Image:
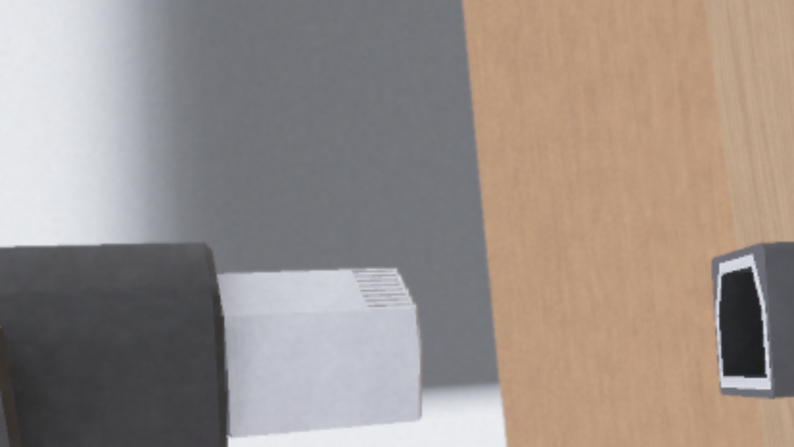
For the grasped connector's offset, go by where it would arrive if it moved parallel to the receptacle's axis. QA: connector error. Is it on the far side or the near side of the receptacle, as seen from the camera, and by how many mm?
Far side, 4.6 mm
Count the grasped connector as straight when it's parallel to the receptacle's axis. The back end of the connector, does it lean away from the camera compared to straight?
No
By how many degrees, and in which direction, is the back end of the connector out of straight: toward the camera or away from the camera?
7.0°, toward the camera
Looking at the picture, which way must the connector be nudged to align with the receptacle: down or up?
Down
